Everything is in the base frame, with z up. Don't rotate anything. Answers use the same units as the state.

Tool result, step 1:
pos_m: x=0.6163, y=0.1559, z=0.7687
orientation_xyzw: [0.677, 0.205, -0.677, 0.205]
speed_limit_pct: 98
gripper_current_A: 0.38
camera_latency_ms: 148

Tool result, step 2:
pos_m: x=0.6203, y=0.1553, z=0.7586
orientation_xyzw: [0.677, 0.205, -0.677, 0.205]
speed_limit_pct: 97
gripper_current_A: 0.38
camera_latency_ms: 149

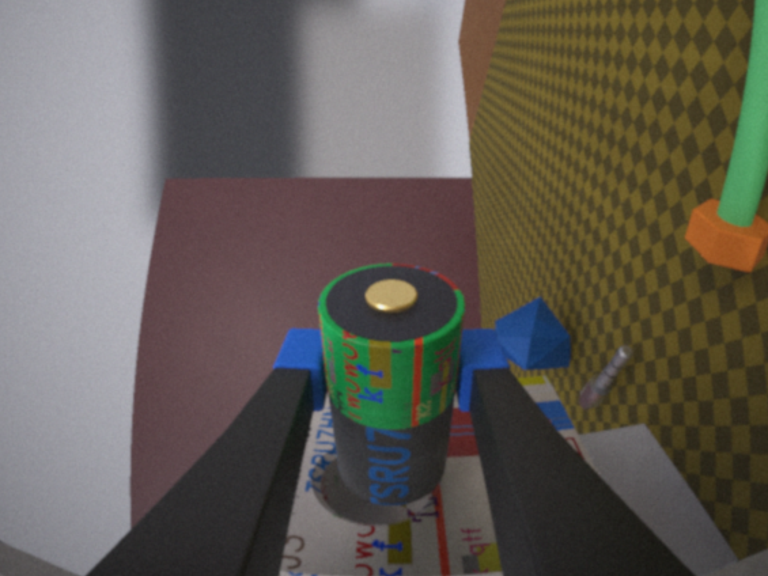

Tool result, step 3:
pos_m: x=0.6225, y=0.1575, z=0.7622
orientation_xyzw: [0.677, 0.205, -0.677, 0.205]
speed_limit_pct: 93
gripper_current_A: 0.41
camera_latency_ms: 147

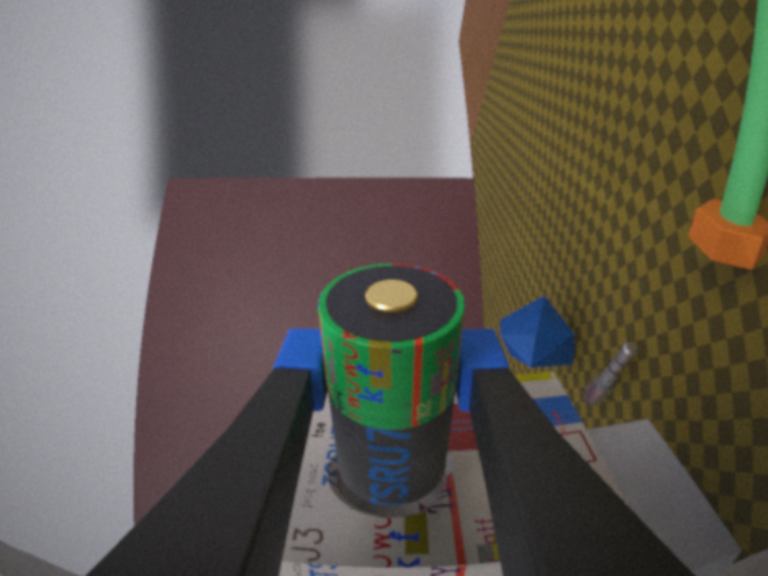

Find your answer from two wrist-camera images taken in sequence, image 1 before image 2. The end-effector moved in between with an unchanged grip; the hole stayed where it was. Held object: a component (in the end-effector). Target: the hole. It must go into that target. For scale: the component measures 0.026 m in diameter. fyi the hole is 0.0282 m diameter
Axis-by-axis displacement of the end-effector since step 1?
x=0.0062, y=0.0016, z=-0.0065
